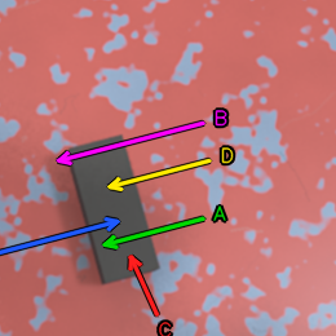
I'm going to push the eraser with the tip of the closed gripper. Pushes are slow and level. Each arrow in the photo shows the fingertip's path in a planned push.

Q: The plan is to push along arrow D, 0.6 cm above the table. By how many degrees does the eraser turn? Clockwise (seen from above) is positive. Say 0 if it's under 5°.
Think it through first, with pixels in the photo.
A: The push goes from [209, 160] to [109, 186].
In the photo, it goes mostly left.
The center of mass is at [111, 211].
The push's line passes above the center of mass.
Pushing left, above the center of mass, turns it counterclockwise.
Answer: -34
